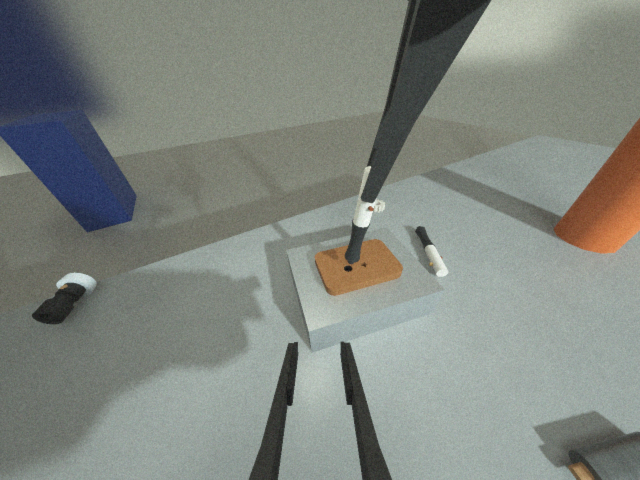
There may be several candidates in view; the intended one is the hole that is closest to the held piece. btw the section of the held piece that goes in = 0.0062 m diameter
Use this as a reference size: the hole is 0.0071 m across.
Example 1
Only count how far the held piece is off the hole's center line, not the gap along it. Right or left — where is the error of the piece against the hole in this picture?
Right
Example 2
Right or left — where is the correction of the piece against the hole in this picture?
Left
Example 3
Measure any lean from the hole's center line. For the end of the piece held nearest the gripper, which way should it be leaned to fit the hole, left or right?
left
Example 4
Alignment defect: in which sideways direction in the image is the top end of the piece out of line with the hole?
Right
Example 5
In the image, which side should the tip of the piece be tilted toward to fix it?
Right
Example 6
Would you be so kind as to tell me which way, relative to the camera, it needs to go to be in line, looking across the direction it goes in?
Away from the camera
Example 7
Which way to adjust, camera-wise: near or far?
Far.
